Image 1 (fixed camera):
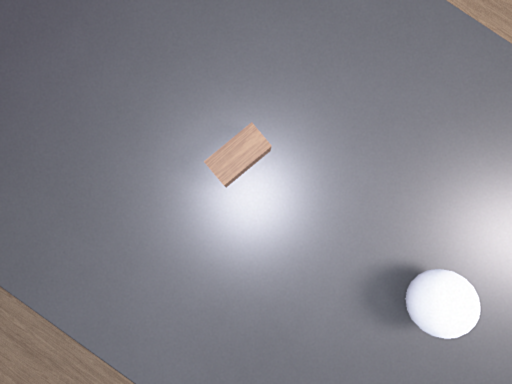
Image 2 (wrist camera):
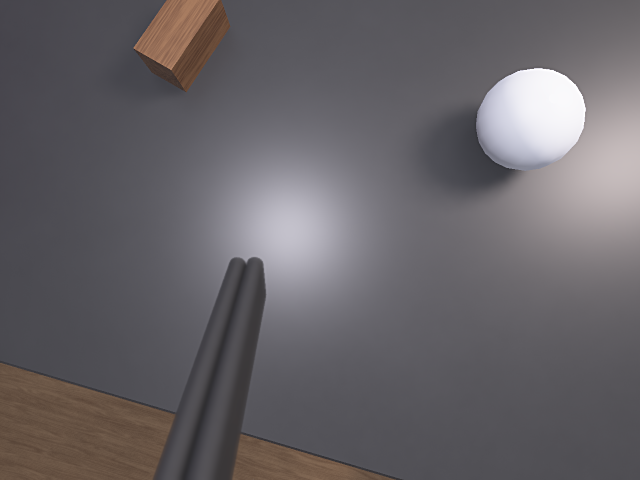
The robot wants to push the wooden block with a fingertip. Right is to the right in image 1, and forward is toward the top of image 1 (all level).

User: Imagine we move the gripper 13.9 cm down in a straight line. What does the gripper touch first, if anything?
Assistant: Nothing
